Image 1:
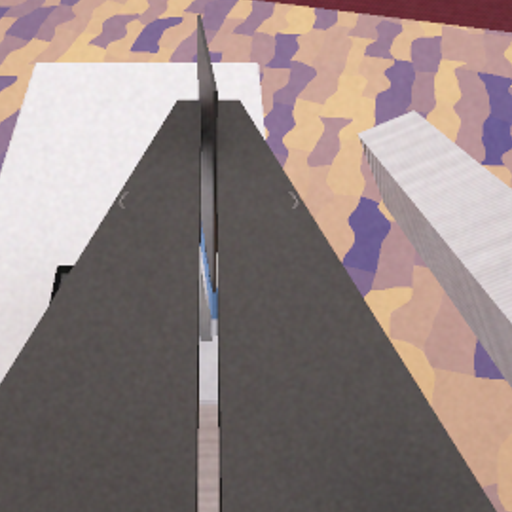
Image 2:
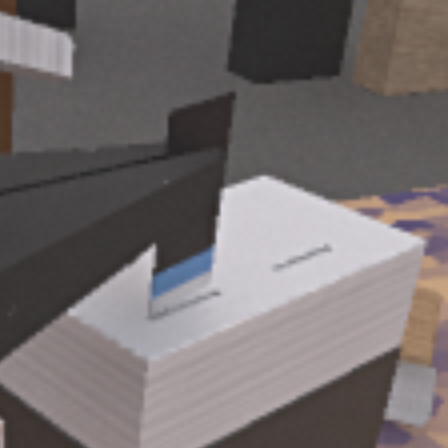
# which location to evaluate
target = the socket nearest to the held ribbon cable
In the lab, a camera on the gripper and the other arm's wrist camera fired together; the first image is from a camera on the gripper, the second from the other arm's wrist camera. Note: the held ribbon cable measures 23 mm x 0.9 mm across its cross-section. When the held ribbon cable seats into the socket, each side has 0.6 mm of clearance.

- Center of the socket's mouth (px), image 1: (206, 289)

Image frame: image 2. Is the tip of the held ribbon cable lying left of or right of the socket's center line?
Left

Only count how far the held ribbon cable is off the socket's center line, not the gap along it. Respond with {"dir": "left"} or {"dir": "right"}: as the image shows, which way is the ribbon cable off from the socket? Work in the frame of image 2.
{"dir": "left"}
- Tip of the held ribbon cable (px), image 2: (179, 298)
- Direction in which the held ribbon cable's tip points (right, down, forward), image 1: [0.00, 0.82, 0.57]
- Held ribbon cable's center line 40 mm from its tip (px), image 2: (199, 137)

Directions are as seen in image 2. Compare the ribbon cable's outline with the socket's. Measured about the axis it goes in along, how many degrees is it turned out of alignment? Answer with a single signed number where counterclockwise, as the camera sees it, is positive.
+6.2 degrees
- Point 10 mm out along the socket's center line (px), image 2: (188, 267)
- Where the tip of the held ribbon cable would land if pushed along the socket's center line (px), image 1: (207, 297)
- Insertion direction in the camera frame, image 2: [-0.03, 0.86, 0.51]
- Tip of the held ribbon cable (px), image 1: (207, 287)
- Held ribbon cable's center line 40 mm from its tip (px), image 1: (206, 98)

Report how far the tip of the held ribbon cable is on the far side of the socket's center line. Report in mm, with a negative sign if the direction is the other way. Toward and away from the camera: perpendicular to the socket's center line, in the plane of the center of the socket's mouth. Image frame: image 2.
-2

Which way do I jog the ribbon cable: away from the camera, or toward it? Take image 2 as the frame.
away
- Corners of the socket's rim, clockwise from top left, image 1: (201, 244), (212, 244), (212, 339), (200, 339)
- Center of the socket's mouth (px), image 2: (184, 304)
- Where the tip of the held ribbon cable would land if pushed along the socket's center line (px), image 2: (178, 307)

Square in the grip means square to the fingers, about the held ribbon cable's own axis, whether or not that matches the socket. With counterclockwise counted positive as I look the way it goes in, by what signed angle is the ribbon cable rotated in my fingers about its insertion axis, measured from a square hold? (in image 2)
6.2°
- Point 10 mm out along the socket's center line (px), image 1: (206, 248)
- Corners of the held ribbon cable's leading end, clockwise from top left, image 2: (147, 313), (207, 282), (210, 284), (150, 314)
